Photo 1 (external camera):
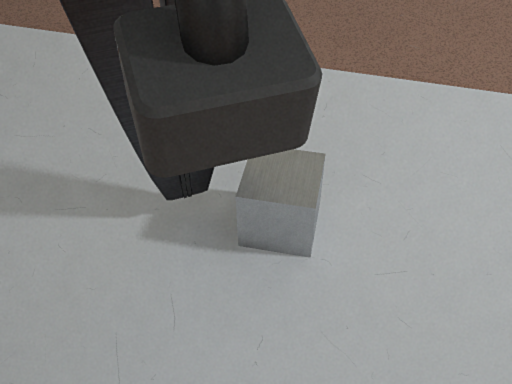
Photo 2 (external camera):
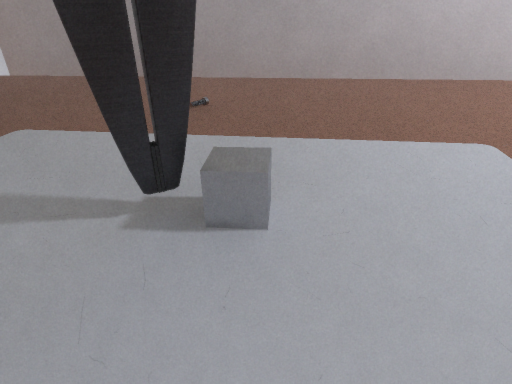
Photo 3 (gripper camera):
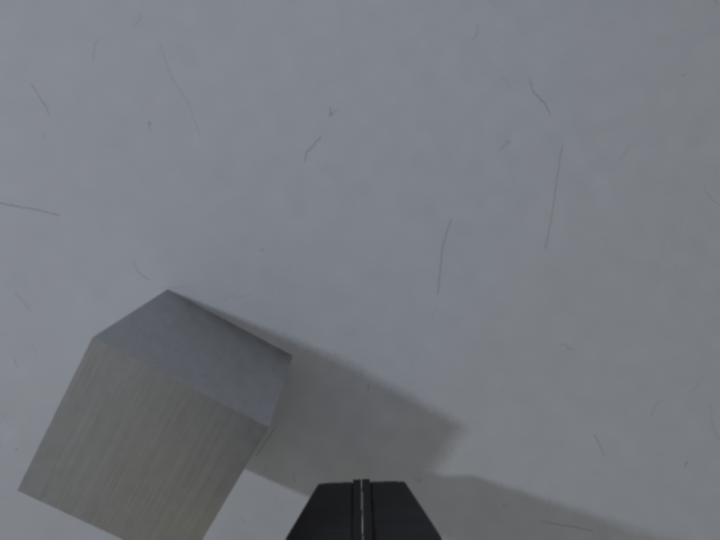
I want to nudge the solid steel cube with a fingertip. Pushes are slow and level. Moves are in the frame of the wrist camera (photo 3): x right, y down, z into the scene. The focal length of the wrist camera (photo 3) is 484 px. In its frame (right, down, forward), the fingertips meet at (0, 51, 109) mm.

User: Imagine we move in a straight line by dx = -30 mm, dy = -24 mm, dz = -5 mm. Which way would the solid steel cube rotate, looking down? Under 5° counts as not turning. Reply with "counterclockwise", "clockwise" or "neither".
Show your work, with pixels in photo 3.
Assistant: The push goes from (361, 496) to (222, 396).
In photo 3, it goes mostly left.
The center of mass is at (175, 412). Projected to the push's height, it's at (180, 405).
The push's line passes above the center of mass.
Pushing left, above the center of mass, turns it counterclockwise.
Answer: counterclockwise
